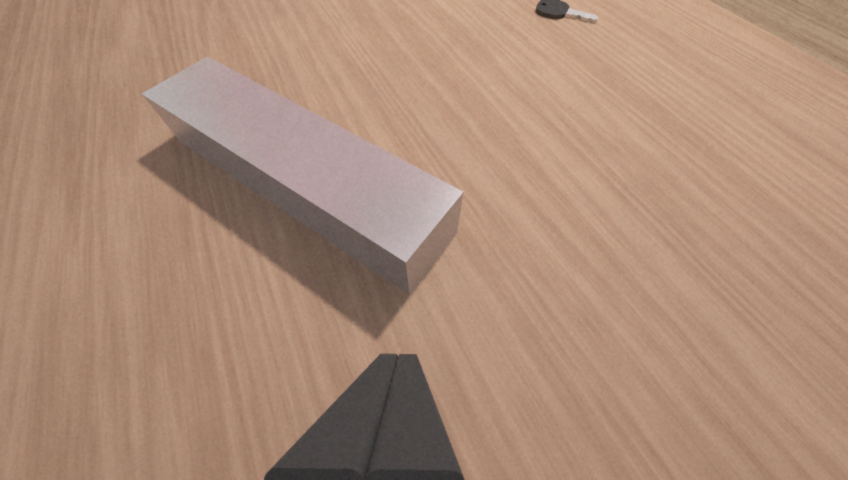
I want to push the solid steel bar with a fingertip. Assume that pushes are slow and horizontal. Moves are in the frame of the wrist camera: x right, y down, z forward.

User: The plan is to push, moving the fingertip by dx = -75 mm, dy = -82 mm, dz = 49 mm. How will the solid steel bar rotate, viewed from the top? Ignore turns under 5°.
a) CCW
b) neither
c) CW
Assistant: b

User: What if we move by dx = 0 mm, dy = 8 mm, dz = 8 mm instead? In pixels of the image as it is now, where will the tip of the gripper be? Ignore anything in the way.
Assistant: (400, 371)

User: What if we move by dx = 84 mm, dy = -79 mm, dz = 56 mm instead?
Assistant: (565, 171)

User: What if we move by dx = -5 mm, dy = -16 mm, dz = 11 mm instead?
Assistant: (388, 307)
